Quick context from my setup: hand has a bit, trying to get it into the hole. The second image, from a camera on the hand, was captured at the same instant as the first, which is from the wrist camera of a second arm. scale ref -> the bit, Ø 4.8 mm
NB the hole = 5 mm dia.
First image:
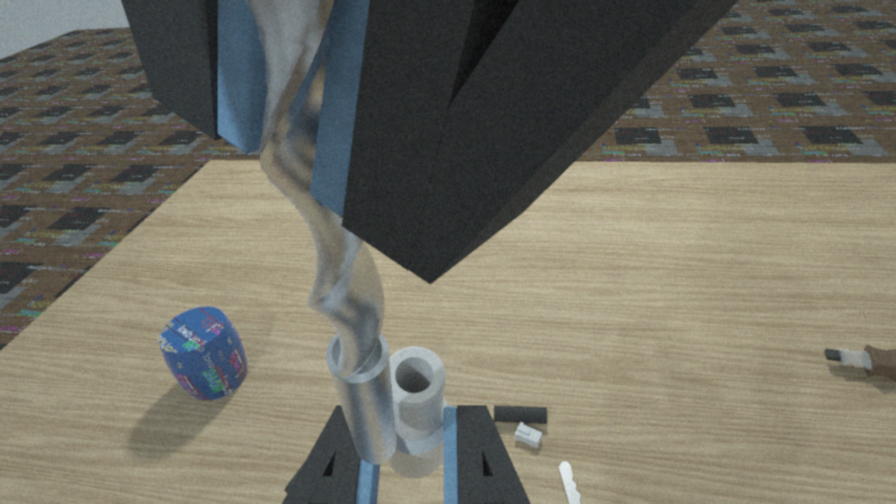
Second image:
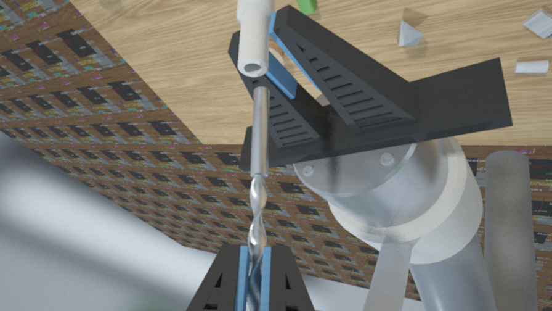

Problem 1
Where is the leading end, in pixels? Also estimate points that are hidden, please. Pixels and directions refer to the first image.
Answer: (376, 444)

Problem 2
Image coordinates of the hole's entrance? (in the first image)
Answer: (414, 374)

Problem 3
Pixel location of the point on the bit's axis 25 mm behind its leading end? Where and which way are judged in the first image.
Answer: (359, 363)

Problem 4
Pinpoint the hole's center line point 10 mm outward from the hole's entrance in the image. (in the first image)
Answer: (413, 341)

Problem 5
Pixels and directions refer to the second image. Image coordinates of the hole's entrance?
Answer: (252, 68)

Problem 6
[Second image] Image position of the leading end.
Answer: (261, 89)

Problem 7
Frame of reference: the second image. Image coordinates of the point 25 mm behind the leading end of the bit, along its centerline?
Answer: (259, 168)

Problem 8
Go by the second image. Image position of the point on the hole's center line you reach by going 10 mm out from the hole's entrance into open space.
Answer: (251, 100)

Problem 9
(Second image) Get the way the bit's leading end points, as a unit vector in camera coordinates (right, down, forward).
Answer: [0.01, -0.94, 0.35]

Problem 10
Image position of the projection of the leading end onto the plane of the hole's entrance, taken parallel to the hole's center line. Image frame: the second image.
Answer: (261, 88)

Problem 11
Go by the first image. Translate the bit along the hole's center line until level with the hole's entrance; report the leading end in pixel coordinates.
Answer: (376, 445)

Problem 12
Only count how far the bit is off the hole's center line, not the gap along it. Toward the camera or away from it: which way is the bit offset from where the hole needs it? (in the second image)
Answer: Away

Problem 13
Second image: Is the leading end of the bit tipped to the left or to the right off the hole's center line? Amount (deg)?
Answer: 1 degree left

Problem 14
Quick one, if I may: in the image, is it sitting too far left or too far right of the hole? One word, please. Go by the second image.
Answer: right

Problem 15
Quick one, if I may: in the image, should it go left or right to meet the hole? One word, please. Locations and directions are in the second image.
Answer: left

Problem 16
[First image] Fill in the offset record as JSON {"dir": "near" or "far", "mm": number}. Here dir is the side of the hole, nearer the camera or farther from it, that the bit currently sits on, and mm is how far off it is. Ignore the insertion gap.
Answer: {"dir": "near", "mm": 8.3}

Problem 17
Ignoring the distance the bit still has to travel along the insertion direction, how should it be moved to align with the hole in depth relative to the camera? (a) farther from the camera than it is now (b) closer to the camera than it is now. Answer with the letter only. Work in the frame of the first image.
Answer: a
